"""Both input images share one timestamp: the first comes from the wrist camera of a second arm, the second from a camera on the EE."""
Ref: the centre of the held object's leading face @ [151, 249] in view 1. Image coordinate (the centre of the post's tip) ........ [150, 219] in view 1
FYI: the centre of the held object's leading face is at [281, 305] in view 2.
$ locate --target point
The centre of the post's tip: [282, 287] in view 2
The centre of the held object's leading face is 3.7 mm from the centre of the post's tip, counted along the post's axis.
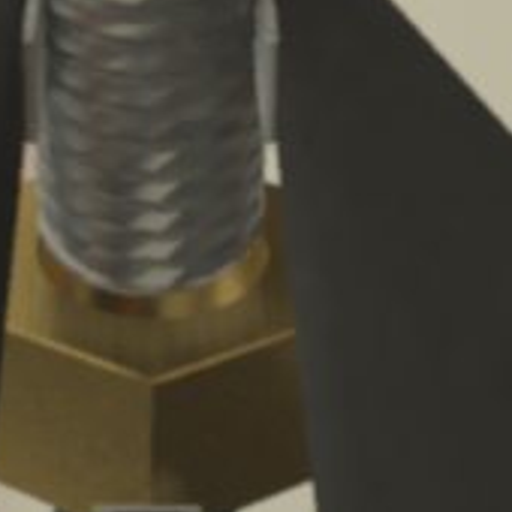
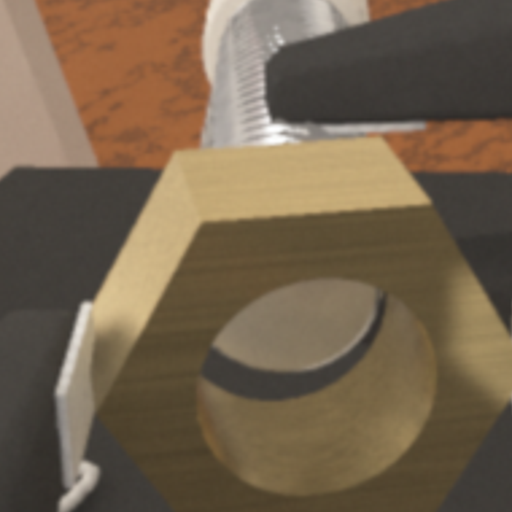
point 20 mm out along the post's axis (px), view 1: [150, 373]
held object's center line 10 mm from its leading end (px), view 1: [149, 341]
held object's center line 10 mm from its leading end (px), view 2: [302, 353]
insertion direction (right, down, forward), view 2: [-0.01, -0.47, 0.88]
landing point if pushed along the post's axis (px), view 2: [281, 288]
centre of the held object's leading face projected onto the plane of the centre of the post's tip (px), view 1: [151, 218]
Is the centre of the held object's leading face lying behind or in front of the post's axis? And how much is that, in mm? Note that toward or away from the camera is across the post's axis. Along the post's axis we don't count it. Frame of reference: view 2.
0.1 mm behind
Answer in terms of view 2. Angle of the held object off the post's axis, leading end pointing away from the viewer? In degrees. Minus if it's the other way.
1
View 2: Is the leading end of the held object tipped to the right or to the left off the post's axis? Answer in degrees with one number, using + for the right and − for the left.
-11
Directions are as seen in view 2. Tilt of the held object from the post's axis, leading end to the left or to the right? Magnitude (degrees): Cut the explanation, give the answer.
11° left
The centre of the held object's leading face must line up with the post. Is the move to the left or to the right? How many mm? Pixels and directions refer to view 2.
0.0 mm
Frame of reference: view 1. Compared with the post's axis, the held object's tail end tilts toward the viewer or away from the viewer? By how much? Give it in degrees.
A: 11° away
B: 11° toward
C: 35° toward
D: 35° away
B
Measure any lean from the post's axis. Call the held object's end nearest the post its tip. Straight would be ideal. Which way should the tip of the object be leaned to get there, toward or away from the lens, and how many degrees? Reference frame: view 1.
Toward the lens, 11°
